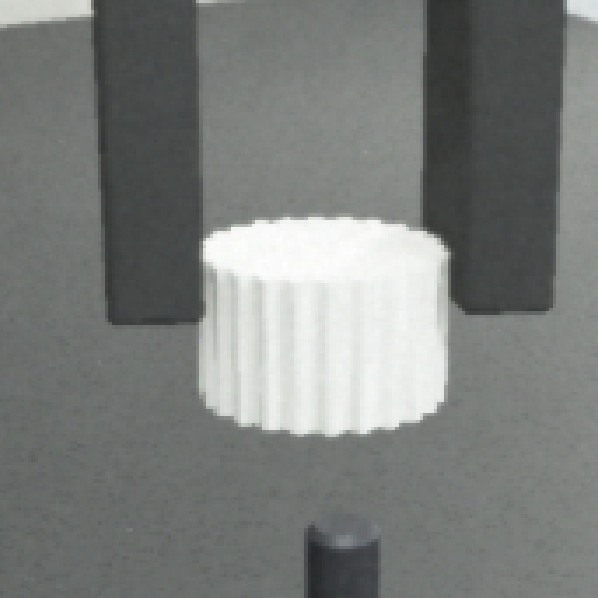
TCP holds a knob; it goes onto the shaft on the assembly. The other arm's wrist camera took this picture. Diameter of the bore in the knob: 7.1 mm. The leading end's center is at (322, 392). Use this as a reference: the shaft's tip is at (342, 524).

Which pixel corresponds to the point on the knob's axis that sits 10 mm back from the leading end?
(323, 286)
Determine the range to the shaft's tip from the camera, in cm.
15.6 cm
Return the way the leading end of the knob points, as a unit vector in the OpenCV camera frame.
[0.00, 0.91, 0.42]
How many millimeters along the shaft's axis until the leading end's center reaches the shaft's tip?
10.1 mm
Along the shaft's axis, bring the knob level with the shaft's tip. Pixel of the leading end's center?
(322, 493)
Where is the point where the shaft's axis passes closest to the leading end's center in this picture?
(343, 419)
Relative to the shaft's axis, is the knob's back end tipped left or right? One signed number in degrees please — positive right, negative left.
0
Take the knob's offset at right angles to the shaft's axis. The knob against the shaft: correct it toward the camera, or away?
toward the camera
